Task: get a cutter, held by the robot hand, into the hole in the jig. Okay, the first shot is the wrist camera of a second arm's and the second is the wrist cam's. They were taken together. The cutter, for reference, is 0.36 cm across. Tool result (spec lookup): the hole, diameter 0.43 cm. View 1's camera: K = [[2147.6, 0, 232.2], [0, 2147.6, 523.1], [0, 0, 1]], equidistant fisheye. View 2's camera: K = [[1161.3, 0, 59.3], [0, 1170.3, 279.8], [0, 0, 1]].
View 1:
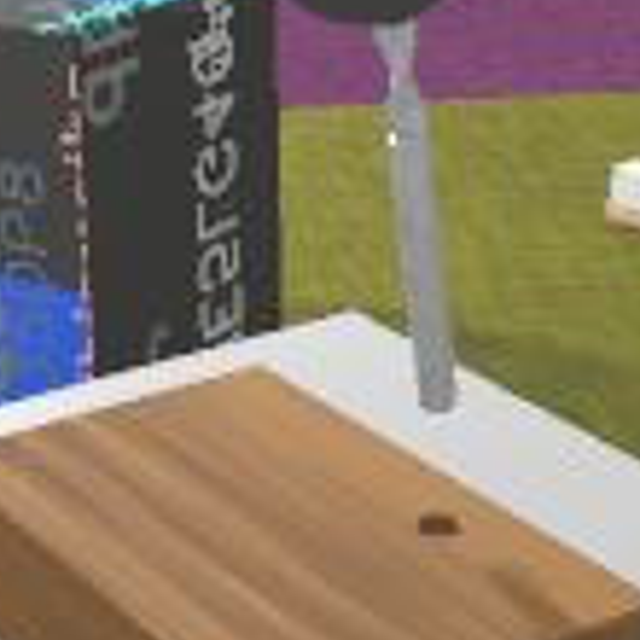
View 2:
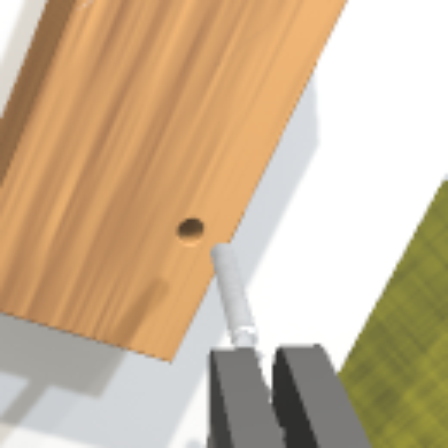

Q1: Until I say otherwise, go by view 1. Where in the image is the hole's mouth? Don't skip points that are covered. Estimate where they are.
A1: [440, 524]
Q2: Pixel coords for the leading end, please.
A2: [438, 404]
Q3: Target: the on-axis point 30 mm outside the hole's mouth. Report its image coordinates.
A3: [444, 221]
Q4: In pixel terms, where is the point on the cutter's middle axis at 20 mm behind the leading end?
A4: [417, 215]
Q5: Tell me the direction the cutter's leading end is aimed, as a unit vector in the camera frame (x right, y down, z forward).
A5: [0.15, 0.79, 0.59]
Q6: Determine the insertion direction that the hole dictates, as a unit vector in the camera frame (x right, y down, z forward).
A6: [0.03, 0.89, 0.46]
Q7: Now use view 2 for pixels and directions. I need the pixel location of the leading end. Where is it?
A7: [222, 252]
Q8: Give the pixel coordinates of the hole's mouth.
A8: [190, 231]
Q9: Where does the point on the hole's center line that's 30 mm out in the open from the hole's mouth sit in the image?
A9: [251, 315]
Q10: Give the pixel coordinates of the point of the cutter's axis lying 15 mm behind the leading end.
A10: [233, 295]
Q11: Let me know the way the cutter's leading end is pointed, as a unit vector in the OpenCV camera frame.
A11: [0.02, -0.43, 0.90]
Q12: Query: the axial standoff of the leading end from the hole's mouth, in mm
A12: 11 mm
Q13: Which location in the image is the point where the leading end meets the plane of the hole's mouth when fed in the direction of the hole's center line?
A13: [200, 223]
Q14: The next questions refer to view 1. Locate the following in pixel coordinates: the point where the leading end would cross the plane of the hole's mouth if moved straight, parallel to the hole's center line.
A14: [437, 514]
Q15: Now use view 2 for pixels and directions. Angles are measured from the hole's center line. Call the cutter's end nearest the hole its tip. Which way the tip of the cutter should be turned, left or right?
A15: It should be turned to the left.
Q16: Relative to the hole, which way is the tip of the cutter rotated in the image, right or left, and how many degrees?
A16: Right, 12 degrees
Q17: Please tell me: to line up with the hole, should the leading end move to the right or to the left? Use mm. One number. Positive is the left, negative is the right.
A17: 2
